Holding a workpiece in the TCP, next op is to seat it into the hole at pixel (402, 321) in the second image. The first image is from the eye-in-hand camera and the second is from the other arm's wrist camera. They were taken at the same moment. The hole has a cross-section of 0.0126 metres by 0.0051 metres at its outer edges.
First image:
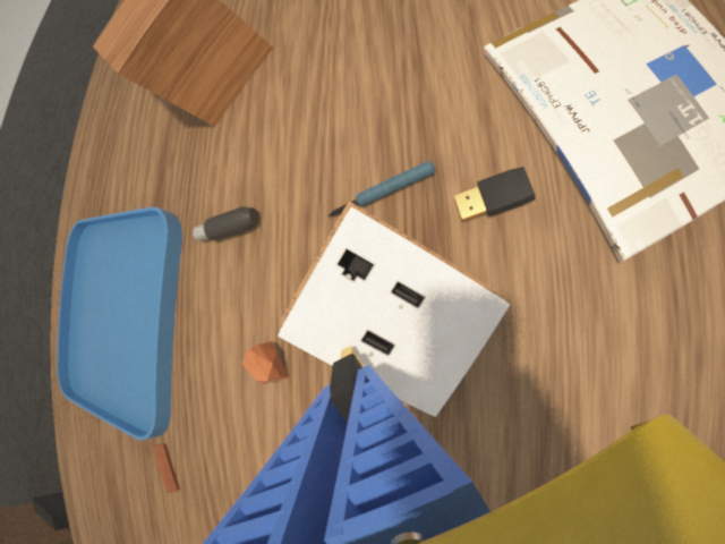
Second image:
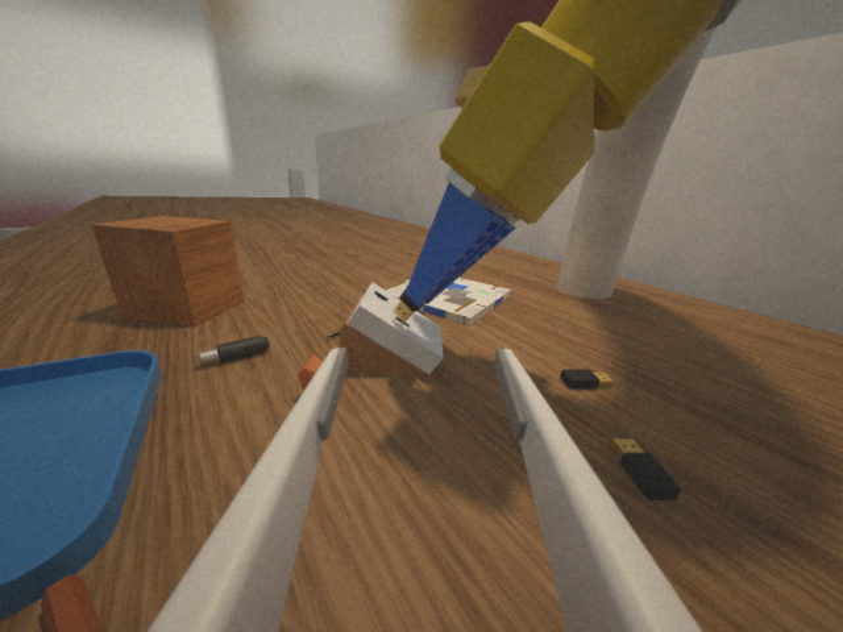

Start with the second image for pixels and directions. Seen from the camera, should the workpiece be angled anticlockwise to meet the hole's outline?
Yes
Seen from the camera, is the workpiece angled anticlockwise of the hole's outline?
No
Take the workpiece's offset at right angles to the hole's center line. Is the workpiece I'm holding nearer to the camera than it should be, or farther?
It's nearer than it should be.
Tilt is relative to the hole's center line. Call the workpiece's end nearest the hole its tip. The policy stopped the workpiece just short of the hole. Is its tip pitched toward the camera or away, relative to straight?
Its tip is pitched away from the camera.
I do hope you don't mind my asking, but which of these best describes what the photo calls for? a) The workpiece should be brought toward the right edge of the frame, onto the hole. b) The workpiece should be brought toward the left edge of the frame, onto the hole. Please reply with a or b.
a
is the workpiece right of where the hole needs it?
no
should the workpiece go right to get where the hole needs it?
yes
